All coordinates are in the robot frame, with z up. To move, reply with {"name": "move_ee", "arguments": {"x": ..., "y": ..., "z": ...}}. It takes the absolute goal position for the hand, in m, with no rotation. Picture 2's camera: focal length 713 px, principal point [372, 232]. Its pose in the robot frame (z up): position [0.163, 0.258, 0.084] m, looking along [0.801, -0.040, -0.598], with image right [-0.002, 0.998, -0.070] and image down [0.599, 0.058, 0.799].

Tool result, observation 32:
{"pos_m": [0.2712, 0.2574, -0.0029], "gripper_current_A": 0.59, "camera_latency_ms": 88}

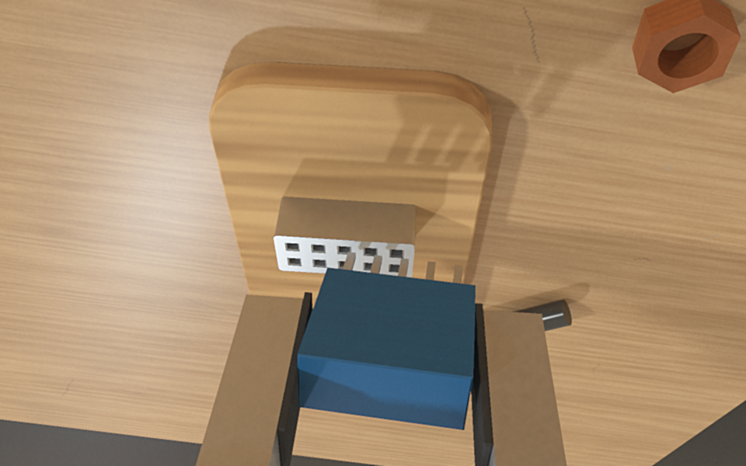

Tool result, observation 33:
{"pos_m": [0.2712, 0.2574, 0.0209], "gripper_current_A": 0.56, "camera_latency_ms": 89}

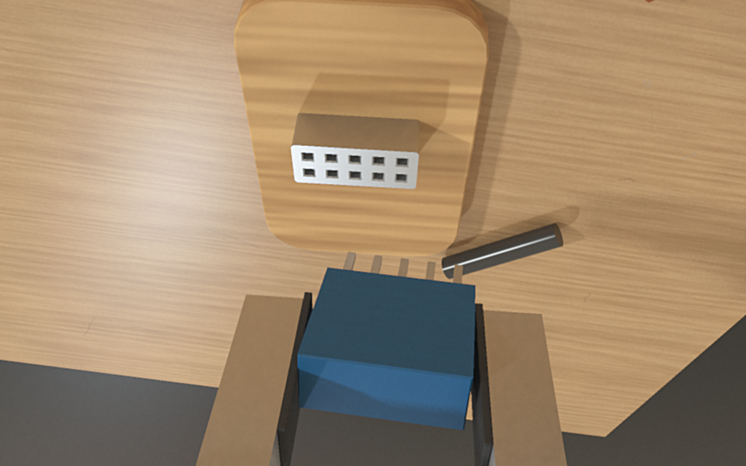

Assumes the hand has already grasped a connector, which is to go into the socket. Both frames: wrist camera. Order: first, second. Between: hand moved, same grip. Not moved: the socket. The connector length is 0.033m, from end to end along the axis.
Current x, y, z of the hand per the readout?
[0.2712, 0.2574, 0.0209]

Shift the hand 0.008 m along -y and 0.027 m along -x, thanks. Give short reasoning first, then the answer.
Now at [0.2712, 0.2574, 0.0209]
Move by [-0.0270, -0.0080, 0.0000]
x: 0.2712 - 0.0270 = 0.2442
y: 0.2574 - 0.0080 = 0.2494
z: 0.0209 + 0.0000 = 0.0209
Final answer: {"name": "move_ee", "arguments": {"x": 0.2442, "y": 0.2494, "z": 0.0209}}

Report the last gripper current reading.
0.56 A
